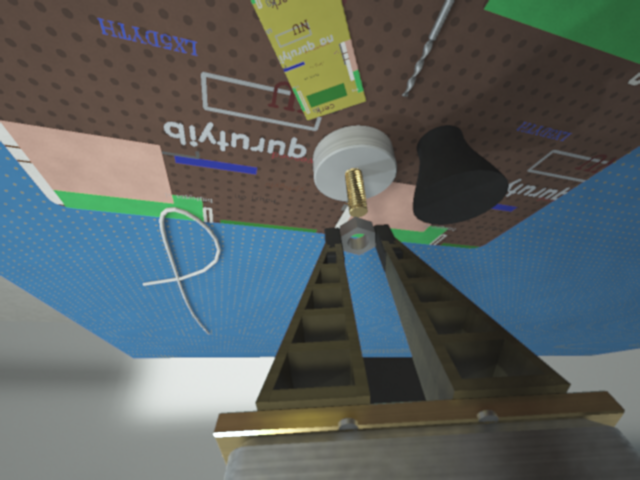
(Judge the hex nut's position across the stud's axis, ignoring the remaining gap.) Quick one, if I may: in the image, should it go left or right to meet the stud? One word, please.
right

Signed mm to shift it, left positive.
-2.7 mm

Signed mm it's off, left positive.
2.7 mm

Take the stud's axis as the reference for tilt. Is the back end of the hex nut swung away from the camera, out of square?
No

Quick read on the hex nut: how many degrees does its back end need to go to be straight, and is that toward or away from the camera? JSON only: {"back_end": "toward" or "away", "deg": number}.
{"back_end": "away", "deg": 19}
